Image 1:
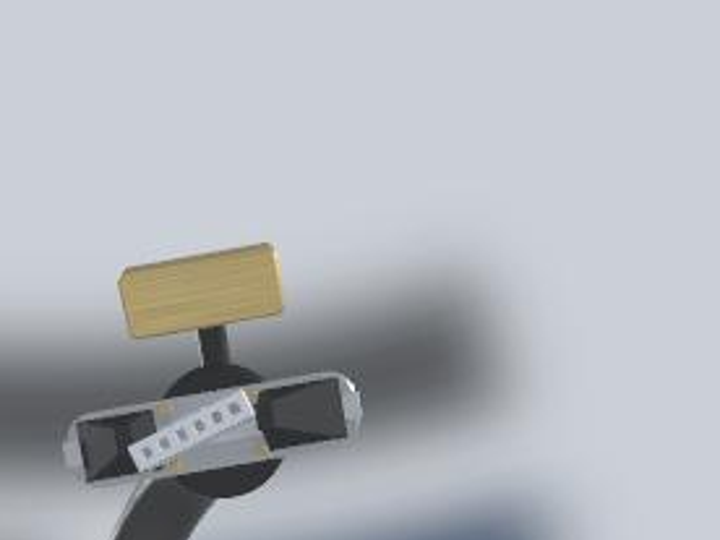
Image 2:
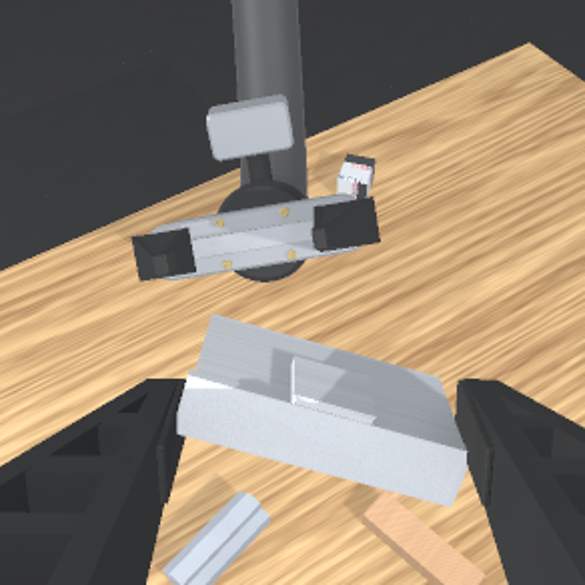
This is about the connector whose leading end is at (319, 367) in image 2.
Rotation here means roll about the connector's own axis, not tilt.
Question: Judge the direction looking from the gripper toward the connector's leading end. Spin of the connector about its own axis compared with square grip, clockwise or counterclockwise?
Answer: Clockwise
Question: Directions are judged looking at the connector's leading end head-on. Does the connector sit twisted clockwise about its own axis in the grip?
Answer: No
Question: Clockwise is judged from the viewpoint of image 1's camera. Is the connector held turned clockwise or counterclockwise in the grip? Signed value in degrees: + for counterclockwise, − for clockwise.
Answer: 16.7
